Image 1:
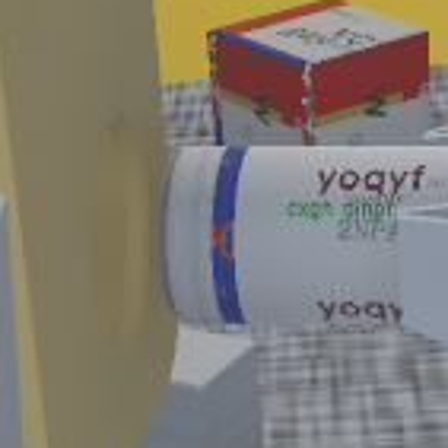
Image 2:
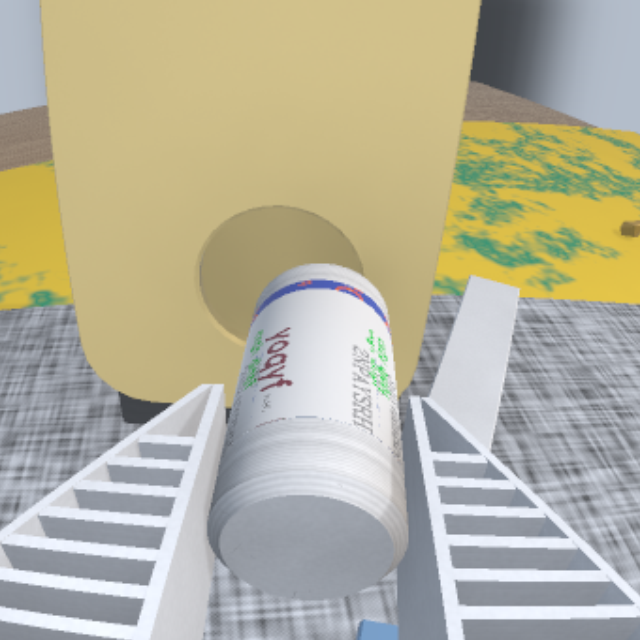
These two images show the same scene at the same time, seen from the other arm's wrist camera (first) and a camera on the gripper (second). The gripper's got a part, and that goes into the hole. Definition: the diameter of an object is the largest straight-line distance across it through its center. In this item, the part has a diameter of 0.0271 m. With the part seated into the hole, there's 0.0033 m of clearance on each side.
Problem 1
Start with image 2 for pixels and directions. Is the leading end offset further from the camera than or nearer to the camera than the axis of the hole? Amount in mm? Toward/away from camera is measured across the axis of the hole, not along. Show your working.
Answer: Image 2: leading end at (321, 318), hole at (278, 285)
Image 1: leading end at (175, 234), hole at (121, 234)
Let g be the gap along the axis, d the offset away from image 2's camera, and s the offset to the right in image 2
s ≈ 9.5 mm
In image 2 it looks 5.1 mm out along the axis: 0.48 g + 0.88 d - 0.07 s = 5.1
In image 1 it looks 8.2 mm out along the axis: 0.97 g + 0.09 d + 0.24 s = 8.2
Solving: g = 5.8 mm, d = 3.4 mm
Answer: further, 3.4 mm
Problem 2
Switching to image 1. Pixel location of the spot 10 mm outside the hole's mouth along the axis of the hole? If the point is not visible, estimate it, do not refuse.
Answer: (186, 234)
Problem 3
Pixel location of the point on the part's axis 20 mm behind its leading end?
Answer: (304, 236)
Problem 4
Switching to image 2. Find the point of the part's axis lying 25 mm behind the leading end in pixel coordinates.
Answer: (316, 395)
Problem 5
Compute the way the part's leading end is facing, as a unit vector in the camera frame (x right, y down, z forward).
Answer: [0.05, -0.68, 0.73]
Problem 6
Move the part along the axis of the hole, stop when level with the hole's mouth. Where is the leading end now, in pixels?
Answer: (322, 304)
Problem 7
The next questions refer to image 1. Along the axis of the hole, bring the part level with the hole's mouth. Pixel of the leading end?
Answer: (138, 234)
